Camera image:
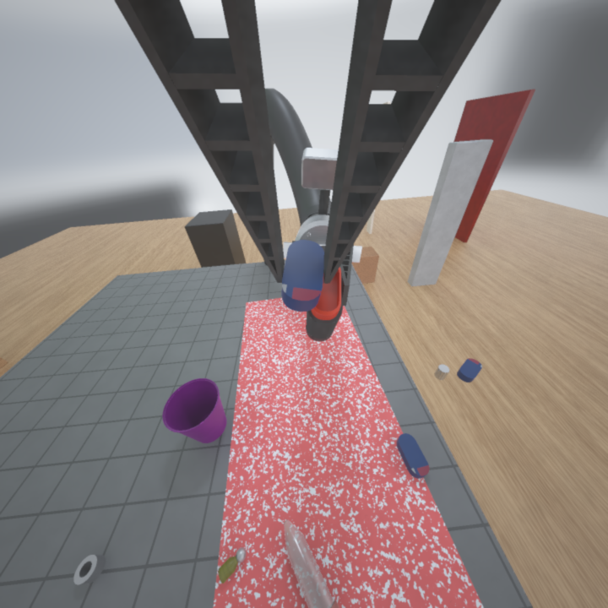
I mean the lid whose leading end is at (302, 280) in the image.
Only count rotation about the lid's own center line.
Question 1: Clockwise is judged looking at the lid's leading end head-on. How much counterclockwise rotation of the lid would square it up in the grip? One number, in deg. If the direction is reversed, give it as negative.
-5
